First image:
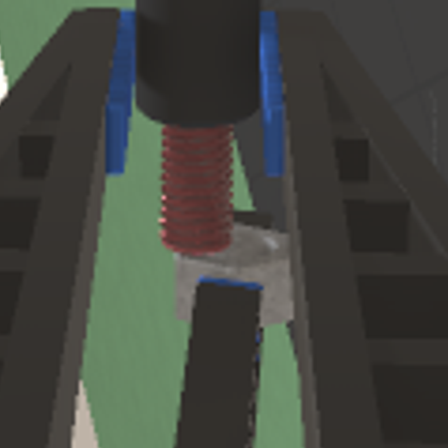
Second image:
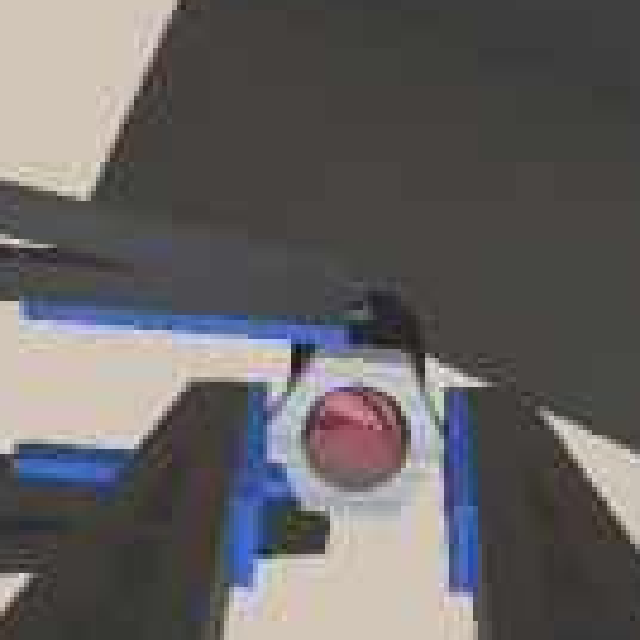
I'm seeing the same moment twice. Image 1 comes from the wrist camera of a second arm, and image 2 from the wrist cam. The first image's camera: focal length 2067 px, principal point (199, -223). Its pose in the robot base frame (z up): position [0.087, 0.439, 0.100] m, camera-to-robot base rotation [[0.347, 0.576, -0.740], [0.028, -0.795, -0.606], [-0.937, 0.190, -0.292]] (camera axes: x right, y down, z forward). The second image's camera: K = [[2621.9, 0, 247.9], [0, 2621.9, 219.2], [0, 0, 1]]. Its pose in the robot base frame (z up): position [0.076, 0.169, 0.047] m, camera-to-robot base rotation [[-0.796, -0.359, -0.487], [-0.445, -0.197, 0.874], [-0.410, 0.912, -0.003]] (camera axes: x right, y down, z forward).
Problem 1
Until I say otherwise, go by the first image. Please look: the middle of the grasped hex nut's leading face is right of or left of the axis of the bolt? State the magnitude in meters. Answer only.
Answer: 0.0031 m right
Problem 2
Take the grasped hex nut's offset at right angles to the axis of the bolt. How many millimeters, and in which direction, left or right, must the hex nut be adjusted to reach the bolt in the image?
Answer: 3.1 mm, left
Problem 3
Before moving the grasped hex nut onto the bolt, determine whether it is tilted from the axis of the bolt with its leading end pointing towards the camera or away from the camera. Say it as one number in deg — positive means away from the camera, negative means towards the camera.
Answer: 0
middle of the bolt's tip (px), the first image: (196, 243)
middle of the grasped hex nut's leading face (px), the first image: (235, 245)
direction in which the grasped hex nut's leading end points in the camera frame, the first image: [0.01, -0.99, -0.13]
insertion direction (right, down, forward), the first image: [0.01, -0.99, -0.13]
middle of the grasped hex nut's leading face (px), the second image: (356, 420)
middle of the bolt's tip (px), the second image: (353, 468)
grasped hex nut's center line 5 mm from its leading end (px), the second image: (355, 438)
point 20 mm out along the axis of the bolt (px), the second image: (349, 554)
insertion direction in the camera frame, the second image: [0.05, -0.15, 0.99]
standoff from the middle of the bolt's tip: 0.0002 m
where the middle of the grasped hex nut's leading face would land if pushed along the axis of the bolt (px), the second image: (356, 419)
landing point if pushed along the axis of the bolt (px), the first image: (235, 243)
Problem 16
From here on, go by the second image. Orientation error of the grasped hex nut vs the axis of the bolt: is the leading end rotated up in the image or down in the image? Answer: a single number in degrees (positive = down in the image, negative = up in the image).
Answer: 0
